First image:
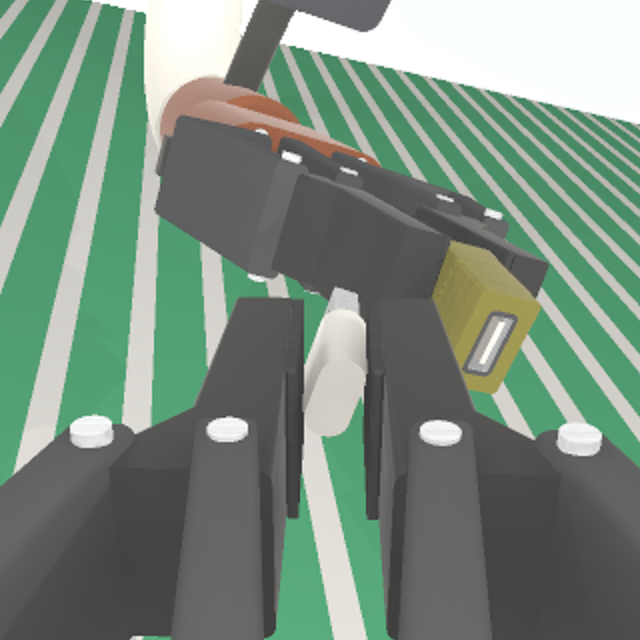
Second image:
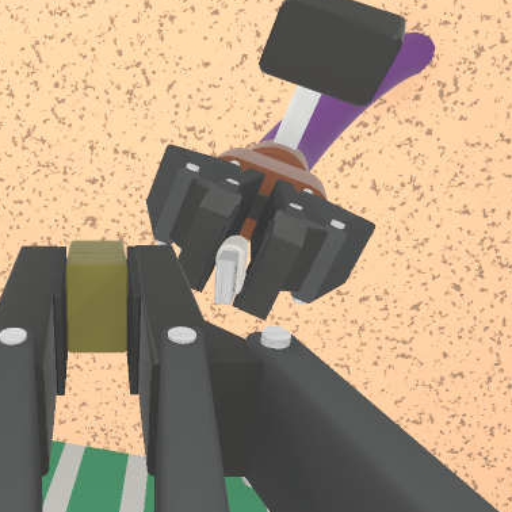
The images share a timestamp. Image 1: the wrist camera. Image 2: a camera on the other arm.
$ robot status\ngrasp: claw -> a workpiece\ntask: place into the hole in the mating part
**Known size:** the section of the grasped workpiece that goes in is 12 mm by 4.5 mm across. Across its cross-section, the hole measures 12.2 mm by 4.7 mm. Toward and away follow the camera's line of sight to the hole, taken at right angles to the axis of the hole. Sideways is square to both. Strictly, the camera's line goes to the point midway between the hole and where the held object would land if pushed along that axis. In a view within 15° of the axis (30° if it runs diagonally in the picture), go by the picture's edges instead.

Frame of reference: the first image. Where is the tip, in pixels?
(335, 319)
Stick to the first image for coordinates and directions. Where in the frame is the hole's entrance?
(489, 344)
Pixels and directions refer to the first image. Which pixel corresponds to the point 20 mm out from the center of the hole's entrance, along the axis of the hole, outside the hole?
(536, 401)
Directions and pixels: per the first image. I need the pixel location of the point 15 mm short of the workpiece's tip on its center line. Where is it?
(335, 355)
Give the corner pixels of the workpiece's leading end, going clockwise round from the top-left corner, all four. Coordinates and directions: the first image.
(334, 286), (358, 293), (336, 351), (313, 344)
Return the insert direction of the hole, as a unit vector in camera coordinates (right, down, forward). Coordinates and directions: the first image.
[-0.25, -0.54, 0.80]
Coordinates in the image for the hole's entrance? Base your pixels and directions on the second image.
(96, 280)
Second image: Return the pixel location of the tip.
(224, 282)
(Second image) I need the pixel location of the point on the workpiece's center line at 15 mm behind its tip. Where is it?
(230, 269)
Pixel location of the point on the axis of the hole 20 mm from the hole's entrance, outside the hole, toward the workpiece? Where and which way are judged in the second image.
(96, 262)
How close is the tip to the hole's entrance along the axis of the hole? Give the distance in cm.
0.08 cm
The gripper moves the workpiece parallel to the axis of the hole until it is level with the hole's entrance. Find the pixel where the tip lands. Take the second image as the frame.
(224, 283)
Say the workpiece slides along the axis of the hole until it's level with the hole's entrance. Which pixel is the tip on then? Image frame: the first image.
(334, 317)
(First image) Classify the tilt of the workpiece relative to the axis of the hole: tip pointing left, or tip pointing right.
right
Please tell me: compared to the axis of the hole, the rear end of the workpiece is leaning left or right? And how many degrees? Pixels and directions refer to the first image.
10 deg left
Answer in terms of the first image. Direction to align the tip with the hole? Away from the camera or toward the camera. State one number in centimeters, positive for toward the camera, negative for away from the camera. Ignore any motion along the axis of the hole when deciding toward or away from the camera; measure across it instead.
-2.62
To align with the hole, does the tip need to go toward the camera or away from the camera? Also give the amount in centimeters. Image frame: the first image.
2.62 cm away
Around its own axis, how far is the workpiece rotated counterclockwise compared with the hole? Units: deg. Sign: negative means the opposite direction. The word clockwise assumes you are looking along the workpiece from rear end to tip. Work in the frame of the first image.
2
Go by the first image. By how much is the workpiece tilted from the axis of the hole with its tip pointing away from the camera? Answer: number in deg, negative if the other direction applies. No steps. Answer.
14
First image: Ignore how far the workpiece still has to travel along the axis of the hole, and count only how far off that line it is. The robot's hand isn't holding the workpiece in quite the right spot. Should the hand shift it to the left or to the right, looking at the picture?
It should shift it to the right.
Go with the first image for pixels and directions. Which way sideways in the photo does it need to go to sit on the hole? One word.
right
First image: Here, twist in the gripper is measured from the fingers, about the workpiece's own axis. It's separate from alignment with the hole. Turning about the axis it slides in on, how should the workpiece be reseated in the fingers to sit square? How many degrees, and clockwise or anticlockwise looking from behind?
18 degrees anticlockwise
